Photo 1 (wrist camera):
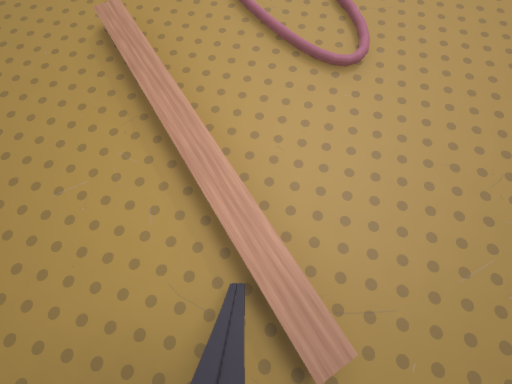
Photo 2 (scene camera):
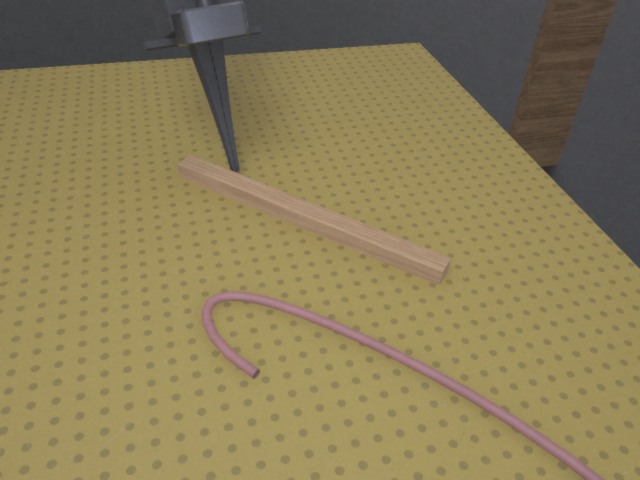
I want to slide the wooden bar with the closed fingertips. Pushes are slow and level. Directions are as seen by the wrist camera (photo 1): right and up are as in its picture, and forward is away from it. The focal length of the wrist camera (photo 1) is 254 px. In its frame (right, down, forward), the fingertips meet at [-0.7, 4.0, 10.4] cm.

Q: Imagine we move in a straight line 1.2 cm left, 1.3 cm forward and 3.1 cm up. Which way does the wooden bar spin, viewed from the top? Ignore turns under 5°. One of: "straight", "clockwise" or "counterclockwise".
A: straight

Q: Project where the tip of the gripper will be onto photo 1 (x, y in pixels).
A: [213, 210]
